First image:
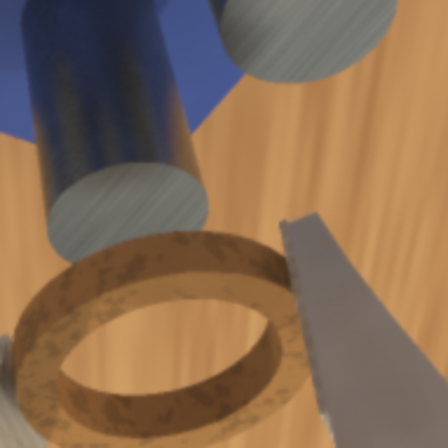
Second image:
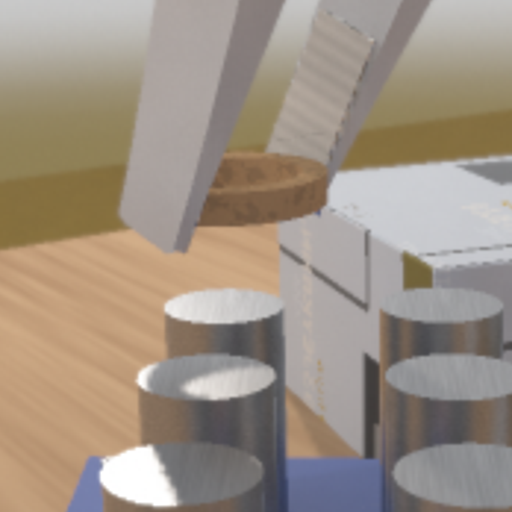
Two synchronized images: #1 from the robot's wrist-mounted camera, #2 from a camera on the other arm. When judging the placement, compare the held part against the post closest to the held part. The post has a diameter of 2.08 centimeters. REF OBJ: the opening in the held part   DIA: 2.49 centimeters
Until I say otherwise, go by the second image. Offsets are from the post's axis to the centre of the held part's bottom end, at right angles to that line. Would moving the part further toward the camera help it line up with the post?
No
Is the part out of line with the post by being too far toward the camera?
Yes
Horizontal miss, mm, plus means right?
1.3 mm
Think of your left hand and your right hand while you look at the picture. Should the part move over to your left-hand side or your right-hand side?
It should move over to the left-hand side.
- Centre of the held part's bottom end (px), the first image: (161, 328)
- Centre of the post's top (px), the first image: (128, 219)
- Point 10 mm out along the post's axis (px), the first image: (141, 285)
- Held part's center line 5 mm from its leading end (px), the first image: (169, 368)
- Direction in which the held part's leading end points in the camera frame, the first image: [-0.17, -0.59, 0.79]
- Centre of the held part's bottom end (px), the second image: (228, 203)
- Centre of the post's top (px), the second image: (223, 305)
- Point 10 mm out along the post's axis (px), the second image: (222, 249)
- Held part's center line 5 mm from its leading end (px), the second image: (227, 174)
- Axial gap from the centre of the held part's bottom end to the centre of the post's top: 19.0 mm
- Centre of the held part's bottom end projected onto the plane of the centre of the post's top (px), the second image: (231, 311)
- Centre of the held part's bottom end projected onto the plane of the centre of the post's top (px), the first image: (134, 198)
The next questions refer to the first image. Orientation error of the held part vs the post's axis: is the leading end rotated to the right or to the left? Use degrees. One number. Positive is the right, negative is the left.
0
